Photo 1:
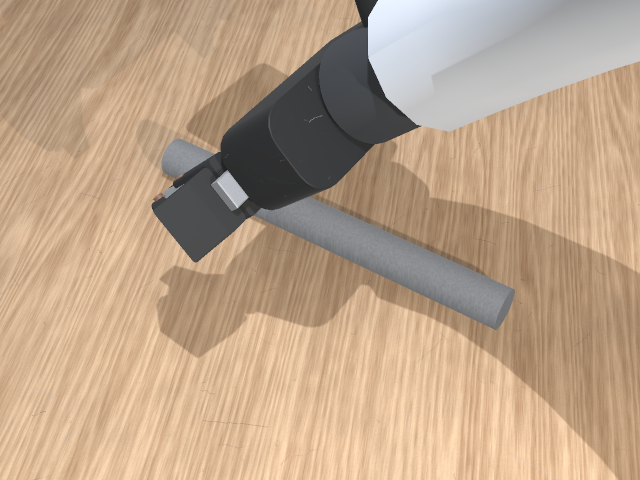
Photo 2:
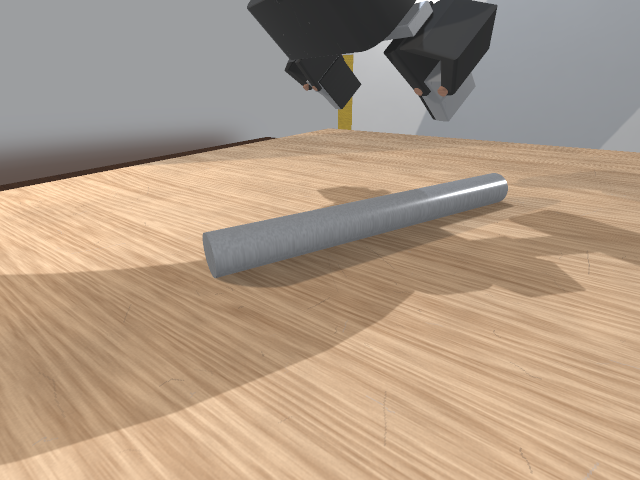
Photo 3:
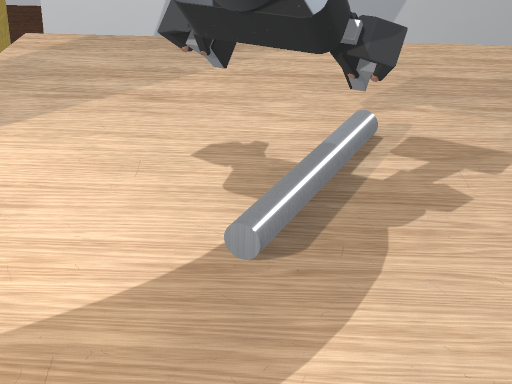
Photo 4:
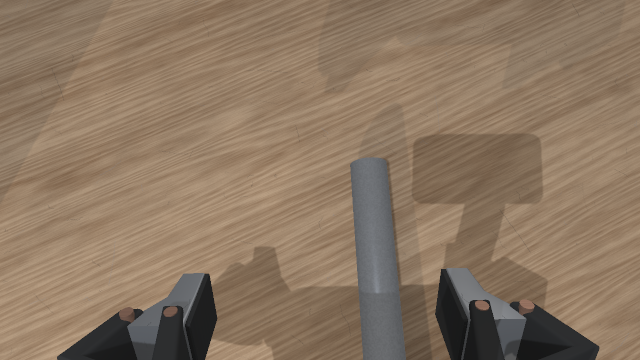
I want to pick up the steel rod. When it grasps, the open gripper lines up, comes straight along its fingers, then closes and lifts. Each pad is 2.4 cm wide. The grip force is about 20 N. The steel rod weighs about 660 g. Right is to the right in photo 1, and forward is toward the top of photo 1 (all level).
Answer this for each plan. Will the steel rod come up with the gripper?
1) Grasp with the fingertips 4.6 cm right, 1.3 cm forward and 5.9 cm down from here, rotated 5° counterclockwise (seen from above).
Yes.
